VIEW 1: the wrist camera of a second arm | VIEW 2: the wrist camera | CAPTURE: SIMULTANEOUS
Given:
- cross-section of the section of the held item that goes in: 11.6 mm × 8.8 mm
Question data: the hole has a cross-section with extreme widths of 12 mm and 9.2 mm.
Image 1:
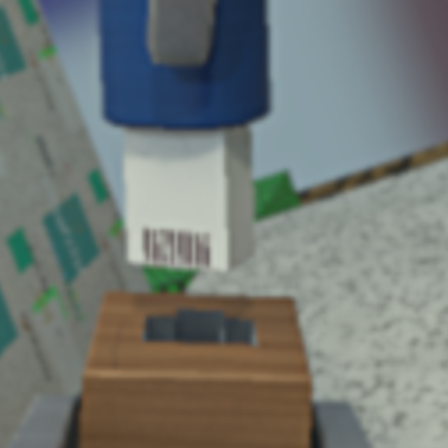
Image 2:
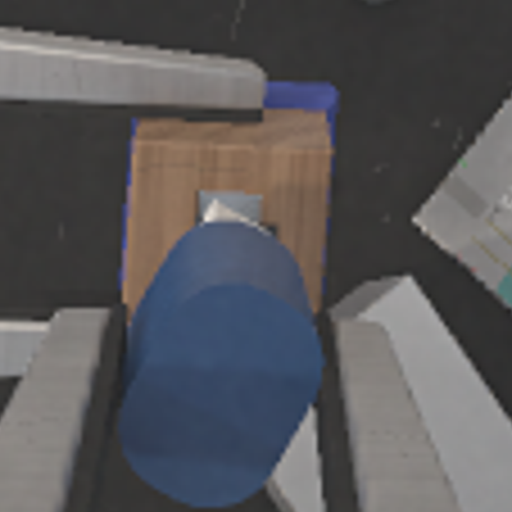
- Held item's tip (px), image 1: [192, 259]
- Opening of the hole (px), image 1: [199, 330]
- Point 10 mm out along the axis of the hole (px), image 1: [204, 239]
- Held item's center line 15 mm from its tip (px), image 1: [187, 119]
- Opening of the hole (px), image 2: [225, 247]
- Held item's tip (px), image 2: [212, 264]
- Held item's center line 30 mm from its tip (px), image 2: [220, 376]
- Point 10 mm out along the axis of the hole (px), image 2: [223, 283]
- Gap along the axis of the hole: 8.2 mm
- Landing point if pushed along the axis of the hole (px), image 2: [214, 235]
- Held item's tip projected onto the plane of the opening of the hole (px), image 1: [188, 334]

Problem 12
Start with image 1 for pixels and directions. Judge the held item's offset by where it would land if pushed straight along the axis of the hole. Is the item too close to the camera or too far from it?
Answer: Too close

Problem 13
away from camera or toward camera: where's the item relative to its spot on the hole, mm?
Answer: toward camera, 1.4 mm

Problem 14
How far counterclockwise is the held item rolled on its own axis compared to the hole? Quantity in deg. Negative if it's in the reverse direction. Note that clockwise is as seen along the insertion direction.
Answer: -27

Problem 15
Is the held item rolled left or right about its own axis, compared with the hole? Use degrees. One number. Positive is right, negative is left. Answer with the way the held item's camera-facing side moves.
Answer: -27

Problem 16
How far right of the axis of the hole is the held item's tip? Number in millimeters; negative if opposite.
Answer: -1.2

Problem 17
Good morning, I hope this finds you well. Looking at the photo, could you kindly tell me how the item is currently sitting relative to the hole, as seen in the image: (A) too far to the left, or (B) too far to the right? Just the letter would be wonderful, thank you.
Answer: A

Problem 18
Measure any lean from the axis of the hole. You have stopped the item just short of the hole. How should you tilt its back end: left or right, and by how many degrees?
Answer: Right, 5°

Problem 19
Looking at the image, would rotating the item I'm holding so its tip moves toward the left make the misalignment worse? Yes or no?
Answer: No
